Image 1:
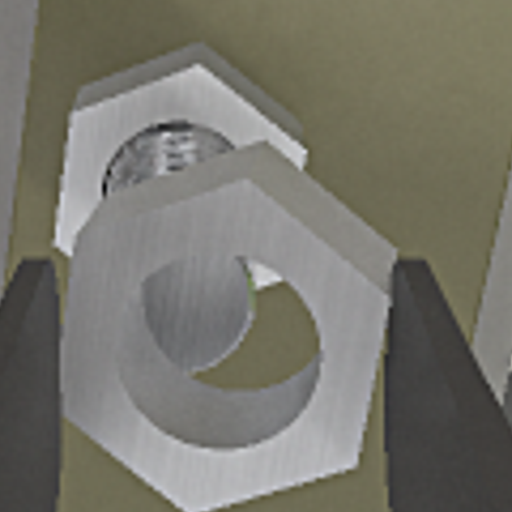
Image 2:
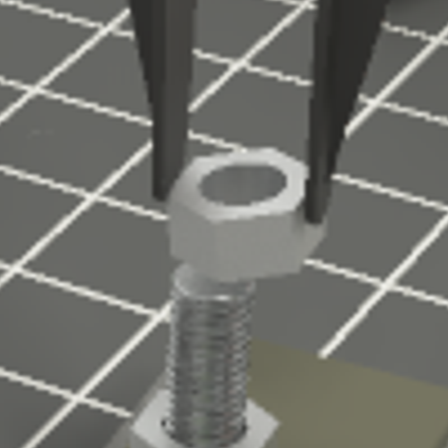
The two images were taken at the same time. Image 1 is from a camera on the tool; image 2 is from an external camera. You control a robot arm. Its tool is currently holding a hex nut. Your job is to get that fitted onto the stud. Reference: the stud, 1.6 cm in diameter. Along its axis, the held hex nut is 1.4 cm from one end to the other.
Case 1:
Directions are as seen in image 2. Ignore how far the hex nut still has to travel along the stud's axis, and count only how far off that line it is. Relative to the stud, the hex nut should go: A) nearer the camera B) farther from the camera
A
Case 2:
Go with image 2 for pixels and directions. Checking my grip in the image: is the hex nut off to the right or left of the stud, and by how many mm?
Right, 6.4 mm
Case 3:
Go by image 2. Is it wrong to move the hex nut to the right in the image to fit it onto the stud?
Yes
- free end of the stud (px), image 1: (170, 299)
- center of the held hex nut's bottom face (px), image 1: (237, 301)
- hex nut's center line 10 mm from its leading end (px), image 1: (223, 338)
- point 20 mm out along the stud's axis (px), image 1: (163, 377)
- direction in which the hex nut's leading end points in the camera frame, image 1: [0.13, -0.36, 0.93]
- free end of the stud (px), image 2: (212, 277)
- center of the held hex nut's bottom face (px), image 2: (248, 246)
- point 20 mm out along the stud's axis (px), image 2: (217, 187)
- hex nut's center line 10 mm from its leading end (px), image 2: (244, 200)
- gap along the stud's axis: 6.9 mm
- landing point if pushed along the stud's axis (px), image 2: (246, 276)
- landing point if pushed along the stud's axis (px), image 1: (237, 277)
